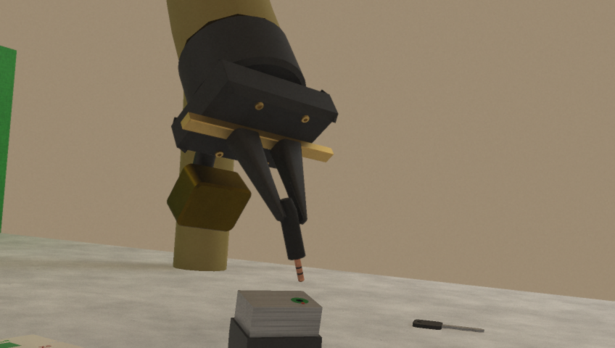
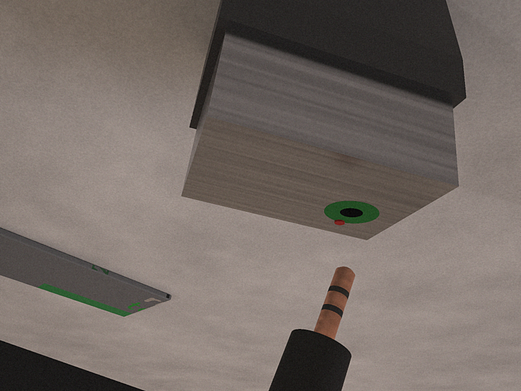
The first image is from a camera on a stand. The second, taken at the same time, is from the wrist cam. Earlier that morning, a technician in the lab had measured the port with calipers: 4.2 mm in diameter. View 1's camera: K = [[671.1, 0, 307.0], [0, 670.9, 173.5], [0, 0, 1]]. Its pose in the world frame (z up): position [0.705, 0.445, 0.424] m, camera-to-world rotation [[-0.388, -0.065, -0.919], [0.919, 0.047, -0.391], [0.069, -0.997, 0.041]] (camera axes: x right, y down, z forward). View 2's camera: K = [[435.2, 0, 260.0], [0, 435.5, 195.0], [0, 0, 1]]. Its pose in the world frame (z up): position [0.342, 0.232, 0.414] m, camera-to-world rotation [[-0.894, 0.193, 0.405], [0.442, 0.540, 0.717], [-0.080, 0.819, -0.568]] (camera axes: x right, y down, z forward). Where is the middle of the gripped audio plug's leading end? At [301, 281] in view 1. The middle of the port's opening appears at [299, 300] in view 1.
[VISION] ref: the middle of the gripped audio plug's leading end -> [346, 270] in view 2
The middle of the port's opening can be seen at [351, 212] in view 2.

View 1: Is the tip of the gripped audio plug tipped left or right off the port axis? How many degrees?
18 deg right
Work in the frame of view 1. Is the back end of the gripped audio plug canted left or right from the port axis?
Left
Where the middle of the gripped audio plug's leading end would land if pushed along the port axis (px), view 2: [348, 212]
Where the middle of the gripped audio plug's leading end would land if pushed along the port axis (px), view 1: [298, 300]
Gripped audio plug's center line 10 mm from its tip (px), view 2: [328, 322]
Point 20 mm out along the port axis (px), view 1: [304, 265]
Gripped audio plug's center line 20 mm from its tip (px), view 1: [294, 246]
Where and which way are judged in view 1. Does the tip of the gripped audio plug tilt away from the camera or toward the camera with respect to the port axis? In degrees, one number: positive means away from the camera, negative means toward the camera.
4
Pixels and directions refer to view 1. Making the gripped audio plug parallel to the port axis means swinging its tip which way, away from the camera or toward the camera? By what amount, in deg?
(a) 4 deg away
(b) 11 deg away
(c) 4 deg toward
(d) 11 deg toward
c
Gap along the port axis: 11.2 mm
